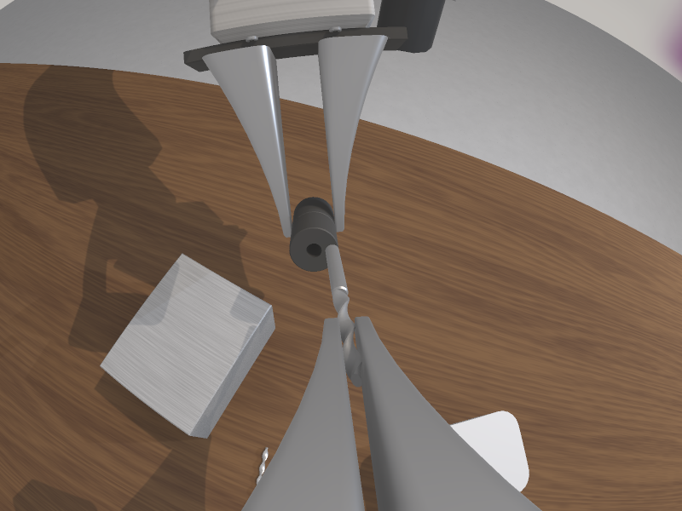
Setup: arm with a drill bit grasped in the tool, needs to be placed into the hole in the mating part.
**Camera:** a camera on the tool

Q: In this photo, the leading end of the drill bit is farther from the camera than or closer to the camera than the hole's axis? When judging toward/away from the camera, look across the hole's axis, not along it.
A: Closer
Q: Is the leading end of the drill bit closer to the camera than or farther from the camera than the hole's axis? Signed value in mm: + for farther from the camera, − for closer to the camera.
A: -3.0
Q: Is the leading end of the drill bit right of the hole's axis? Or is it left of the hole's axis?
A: Right
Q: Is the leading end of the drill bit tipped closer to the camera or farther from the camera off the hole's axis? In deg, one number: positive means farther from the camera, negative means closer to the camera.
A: -2
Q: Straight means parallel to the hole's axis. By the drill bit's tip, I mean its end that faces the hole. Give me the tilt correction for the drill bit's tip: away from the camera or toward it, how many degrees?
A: Away from the camera, 2°
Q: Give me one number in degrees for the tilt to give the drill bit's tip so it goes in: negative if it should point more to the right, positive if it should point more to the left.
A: -2°
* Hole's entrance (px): [313, 250]
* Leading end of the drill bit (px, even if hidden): [332, 250]
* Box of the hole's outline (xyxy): [306, 243, 321, 257]
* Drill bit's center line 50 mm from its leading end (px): [348, 338]
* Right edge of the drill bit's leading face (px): [337, 249]
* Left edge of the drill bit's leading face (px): [326, 250]
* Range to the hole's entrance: 14.5 cm
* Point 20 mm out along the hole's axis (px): [314, 276]
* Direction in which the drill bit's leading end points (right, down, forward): [-0.11, -0.47, 0.87]
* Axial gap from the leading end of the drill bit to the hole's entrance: 6.6 mm
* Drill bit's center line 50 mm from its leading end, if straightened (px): [341, 335]
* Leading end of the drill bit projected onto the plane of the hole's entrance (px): [331, 242]
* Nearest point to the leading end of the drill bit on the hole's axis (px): [314, 258]
